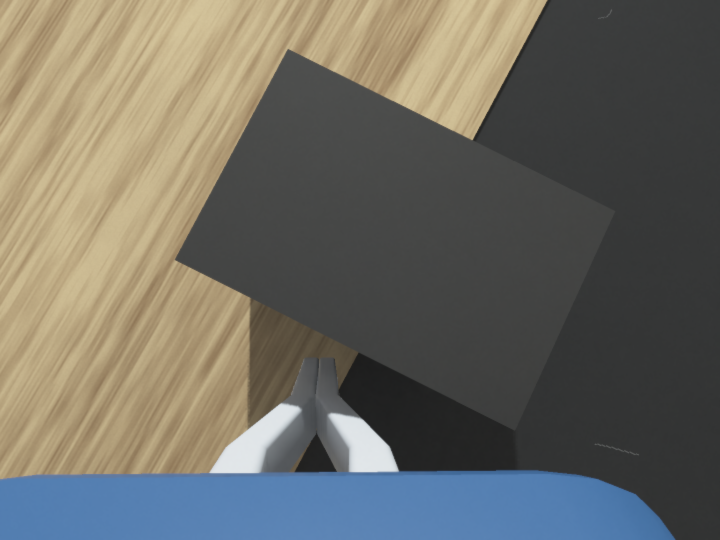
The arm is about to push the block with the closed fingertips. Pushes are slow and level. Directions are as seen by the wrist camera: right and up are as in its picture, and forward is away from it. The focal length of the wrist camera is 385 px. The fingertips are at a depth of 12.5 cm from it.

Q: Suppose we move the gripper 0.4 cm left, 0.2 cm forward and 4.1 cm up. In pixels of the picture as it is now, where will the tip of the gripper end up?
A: [310, 250]

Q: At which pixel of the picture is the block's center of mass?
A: [385, 251]

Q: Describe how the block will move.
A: It slides, and turns clockwise by about 25° (seen from above).

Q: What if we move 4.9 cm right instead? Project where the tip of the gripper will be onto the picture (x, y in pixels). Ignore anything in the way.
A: [471, 377]

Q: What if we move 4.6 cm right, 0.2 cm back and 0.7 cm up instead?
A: [463, 357]

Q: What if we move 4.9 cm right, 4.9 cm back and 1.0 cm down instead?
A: [541, 495]

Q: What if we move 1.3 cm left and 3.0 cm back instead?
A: [255, 411]
